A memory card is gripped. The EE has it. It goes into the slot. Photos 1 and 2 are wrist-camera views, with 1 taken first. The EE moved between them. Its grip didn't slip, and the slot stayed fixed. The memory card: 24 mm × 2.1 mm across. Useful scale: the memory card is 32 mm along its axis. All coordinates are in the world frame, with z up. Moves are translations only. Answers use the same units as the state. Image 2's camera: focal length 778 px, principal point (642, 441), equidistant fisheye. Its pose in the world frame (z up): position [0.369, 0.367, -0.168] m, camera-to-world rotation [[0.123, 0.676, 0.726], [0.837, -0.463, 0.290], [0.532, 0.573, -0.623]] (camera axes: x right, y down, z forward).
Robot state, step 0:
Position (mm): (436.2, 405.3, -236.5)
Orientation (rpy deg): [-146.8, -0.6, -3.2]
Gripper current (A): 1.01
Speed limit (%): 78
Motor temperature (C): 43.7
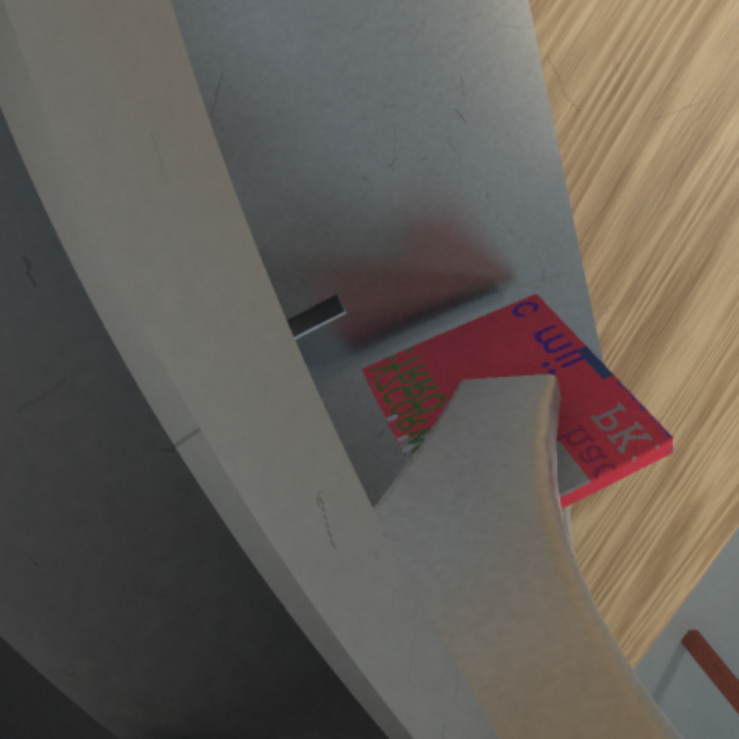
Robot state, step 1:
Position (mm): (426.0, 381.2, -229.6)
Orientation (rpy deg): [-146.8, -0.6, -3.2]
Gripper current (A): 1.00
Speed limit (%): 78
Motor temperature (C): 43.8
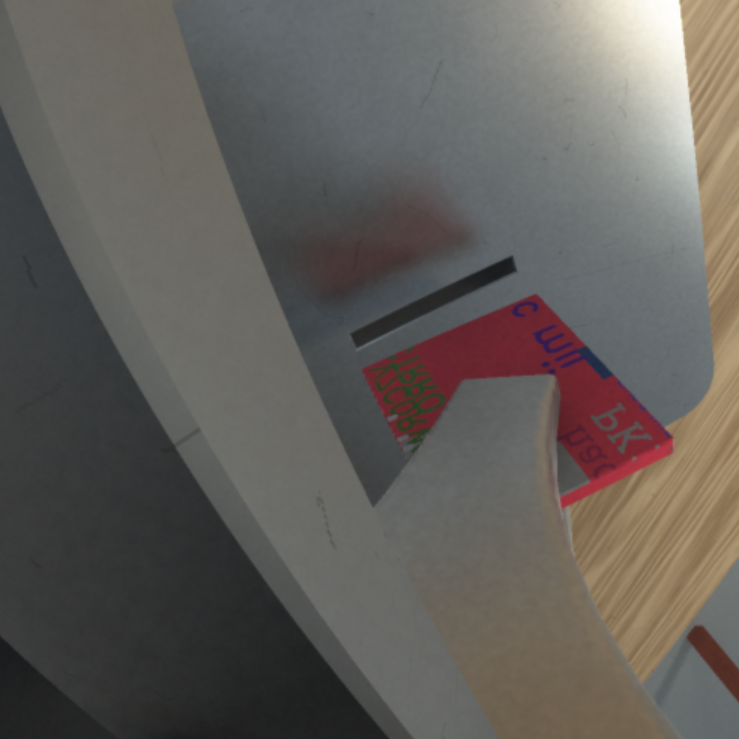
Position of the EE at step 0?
(436.2, 405.3, -236.5)
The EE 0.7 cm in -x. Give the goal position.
(419.0, 381.2, -229.6)
